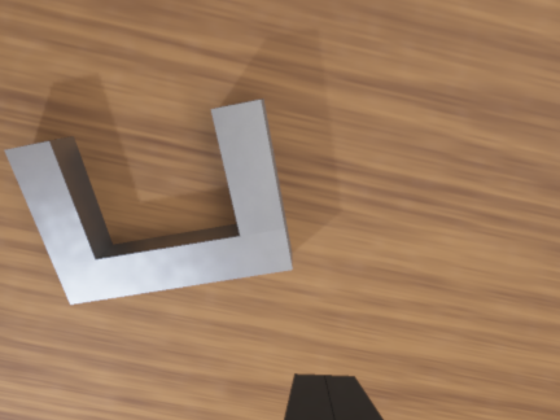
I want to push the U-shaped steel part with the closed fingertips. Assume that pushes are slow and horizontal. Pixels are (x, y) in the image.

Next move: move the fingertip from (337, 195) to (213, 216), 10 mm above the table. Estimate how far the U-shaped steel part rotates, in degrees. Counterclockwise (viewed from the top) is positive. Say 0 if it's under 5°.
0
